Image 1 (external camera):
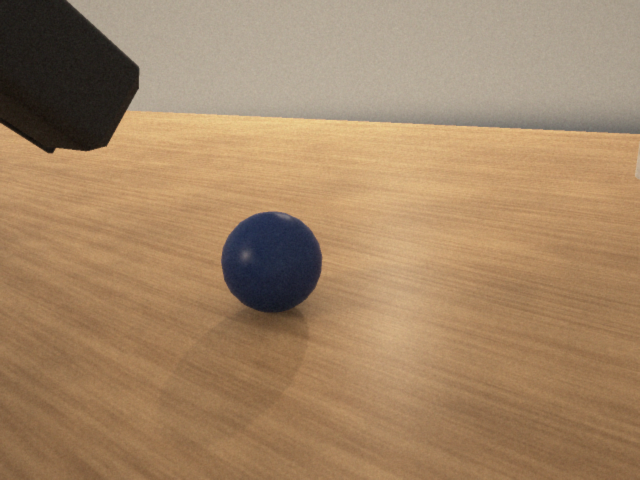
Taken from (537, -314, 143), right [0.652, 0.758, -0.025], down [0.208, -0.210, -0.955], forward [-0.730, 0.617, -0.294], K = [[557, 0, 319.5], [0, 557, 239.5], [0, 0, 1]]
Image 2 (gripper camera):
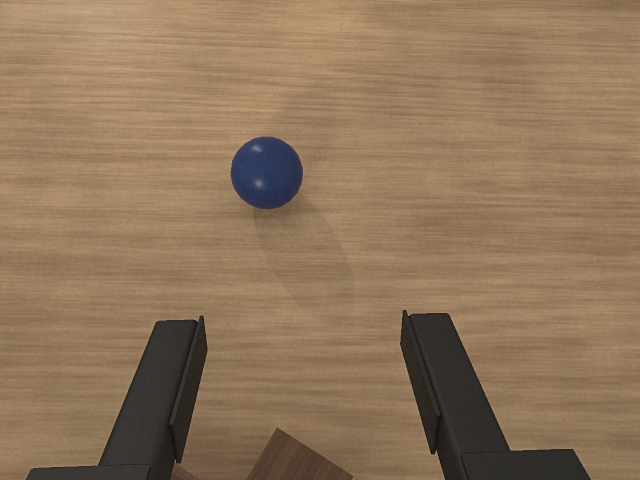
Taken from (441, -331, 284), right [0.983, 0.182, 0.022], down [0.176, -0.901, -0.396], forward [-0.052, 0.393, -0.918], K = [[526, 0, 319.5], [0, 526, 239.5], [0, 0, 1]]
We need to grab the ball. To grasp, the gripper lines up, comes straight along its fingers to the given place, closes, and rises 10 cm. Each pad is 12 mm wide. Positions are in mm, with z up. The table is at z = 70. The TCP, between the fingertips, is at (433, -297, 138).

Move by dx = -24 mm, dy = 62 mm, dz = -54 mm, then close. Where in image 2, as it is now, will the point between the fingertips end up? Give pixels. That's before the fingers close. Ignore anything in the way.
(277, 207)

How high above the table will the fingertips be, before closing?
14 mm

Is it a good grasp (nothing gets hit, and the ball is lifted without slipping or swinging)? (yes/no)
no

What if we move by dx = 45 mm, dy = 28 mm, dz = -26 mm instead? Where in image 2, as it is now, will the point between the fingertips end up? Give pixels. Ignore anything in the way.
(450, 292)

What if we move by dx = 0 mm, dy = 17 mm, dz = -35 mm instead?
(314, 306)

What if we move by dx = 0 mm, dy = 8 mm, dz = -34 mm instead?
(309, 331)

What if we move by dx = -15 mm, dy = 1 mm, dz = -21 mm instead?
(259, 333)

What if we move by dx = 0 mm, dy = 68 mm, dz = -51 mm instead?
(336, 203)

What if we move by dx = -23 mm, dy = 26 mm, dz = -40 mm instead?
(256, 278)
